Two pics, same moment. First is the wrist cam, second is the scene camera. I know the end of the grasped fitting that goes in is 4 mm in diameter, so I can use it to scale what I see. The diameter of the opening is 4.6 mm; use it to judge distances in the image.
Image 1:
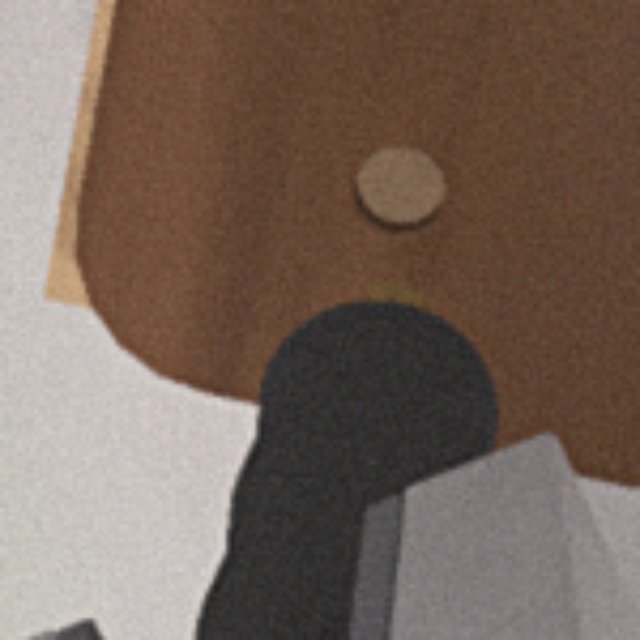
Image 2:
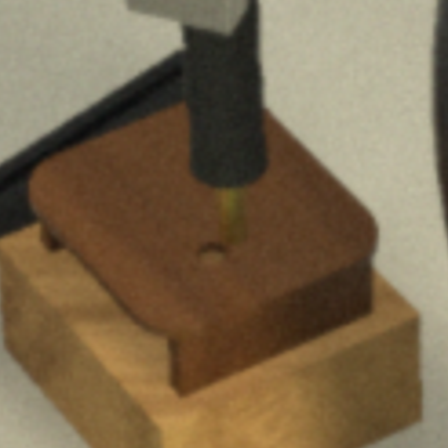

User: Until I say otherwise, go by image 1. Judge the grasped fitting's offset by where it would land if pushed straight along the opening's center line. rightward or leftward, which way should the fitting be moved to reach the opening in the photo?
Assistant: leftward
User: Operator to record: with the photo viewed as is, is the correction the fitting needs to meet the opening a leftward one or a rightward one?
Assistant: Leftward
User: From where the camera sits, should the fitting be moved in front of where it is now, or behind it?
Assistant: in front
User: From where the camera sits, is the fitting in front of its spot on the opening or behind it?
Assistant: behind
